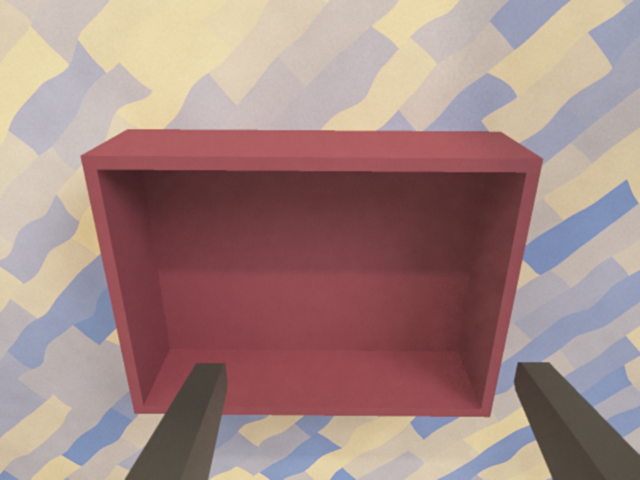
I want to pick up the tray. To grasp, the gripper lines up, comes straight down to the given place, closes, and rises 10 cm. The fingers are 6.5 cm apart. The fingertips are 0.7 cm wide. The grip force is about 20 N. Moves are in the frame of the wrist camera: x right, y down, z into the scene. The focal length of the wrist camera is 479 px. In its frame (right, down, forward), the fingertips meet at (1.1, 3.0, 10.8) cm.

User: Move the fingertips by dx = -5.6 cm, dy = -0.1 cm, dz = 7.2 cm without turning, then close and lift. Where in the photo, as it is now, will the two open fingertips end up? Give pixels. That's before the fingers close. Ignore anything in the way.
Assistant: (115, 316) and (288, 315)

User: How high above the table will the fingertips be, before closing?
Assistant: 1.9 cm

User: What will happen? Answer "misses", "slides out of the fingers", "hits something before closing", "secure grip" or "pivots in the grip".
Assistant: secure grip

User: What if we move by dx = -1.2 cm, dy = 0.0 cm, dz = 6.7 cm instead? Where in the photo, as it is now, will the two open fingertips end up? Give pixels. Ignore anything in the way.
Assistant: (230, 322) and (408, 321)

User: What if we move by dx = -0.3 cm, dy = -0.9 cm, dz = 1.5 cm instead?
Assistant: (225, 322) and (480, 321)
